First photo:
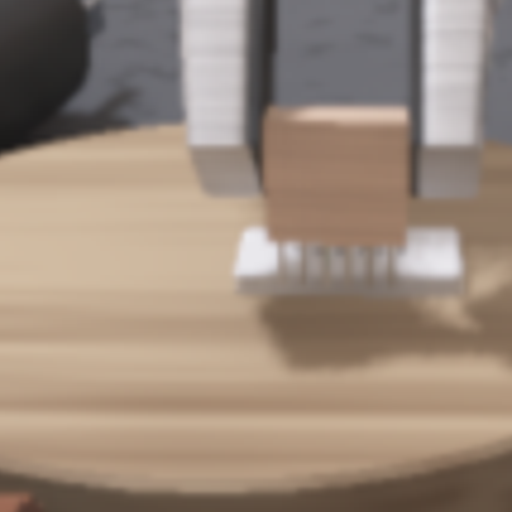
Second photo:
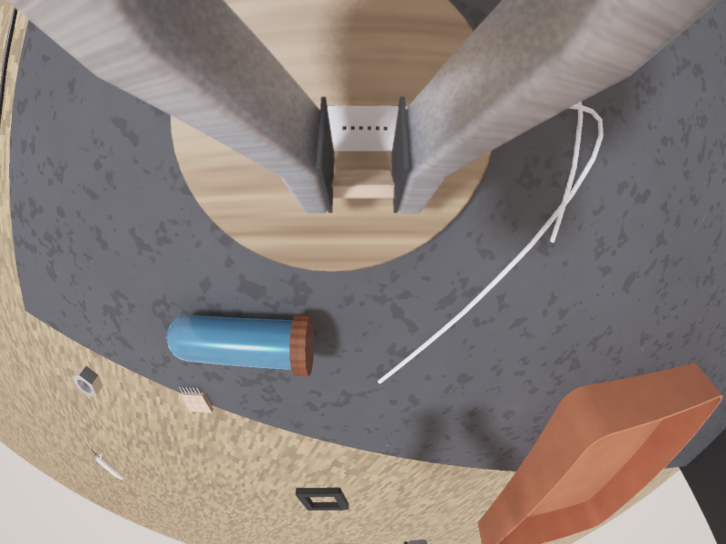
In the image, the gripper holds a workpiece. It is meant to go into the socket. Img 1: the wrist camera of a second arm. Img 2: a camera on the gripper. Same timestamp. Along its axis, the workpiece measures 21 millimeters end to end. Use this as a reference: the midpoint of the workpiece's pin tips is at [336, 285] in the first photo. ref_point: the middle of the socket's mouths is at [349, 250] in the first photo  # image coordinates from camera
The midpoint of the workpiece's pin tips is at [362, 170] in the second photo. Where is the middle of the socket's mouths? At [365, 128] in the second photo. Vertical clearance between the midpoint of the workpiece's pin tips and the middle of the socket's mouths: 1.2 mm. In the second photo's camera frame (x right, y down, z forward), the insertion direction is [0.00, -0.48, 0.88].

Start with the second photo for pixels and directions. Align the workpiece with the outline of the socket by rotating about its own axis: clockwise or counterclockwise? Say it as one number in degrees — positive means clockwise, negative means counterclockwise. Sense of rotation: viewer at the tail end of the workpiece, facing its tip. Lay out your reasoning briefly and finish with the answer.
Across its tip, its midline runs from [340, 170] to [383, 170]
Matched to the socket, that would run from [340, 170] to [383, 170]
So it's rolled about 0°
Answer: 0

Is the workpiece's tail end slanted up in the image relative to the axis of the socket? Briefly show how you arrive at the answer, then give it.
Tip at [362, 170]
20 mm back along its center line: [363, 190]
If it were straight, that would be at [361, 185]
The difference has a component of 4.7 px down in the image
At about 3.66 px/mm, that's 4.7 / 3.66 = 1.3 mm
Its tail end leans asin(1.3 / 20) = 4° that way, so its tip points up in the image
Answer: No

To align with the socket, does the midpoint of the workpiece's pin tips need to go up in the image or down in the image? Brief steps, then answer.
Tip at [362, 170], socket at [365, 128]
Gap along the axis ≈ 1.2 mm
Pushed straight in, it lands at [362, 169]
Its miss has a component of 41.5 px down in the image
Scale that way ≈ 3.08 px/mm
Offset = 41.5 / 3.08 = 13.5 mm
Answer: Up
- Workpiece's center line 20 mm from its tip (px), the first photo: [336, 124]
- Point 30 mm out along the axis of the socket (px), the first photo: [346, 13]
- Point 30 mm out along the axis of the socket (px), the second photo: [365, 138]
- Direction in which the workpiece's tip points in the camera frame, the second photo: [-0.02, -0.53, 0.85]
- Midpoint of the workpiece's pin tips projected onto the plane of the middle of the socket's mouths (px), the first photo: [336, 294]

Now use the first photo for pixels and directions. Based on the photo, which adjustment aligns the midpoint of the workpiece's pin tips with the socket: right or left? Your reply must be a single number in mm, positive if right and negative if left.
1.6

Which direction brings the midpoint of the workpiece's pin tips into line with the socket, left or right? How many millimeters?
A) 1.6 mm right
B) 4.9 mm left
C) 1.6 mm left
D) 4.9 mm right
A

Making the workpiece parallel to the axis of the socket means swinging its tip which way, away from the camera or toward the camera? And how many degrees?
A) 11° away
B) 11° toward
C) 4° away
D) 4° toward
D

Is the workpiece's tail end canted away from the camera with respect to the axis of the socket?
No
